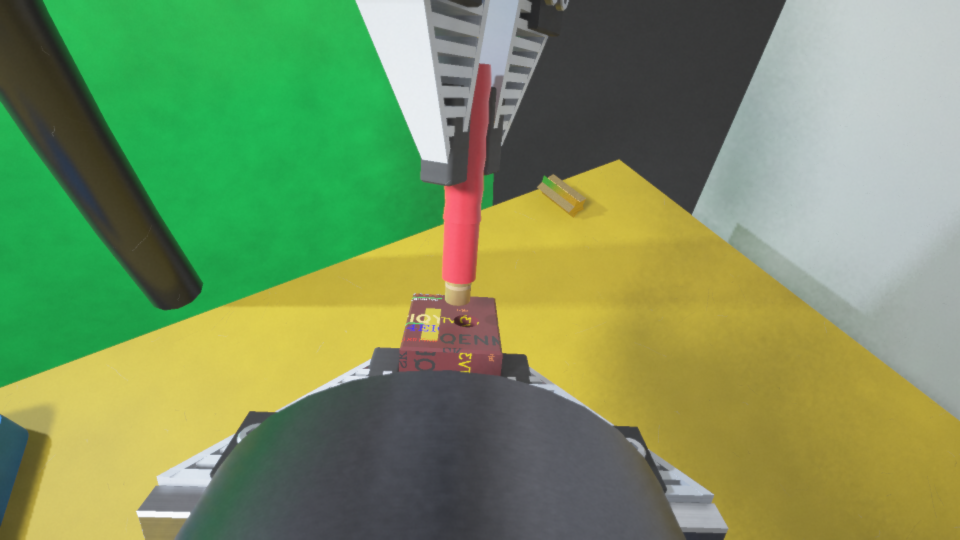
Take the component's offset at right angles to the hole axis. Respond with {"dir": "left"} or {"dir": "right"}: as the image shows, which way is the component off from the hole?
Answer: {"dir": "left"}
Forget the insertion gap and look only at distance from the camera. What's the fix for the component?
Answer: Move it toward the camera.
